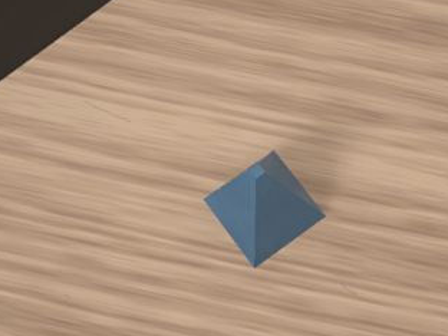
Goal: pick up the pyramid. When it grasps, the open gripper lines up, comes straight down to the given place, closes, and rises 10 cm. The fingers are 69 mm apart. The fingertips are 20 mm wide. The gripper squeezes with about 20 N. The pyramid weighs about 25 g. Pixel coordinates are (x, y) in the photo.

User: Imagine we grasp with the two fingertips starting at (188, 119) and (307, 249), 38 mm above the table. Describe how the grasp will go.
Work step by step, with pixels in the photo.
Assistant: Way in: clear.
The fingers overlap it by 10 mm from their tips.
Width at the pads: 11 mm
Once gripped, the pads press on it about 20° from head-on.
Weight: about 25 g
Center of mass: (262, 199), 0 mm horizontally from the middle of where it's gripped
The pads can hold that.
Answer: It's held firmly, and lifts cleanly.
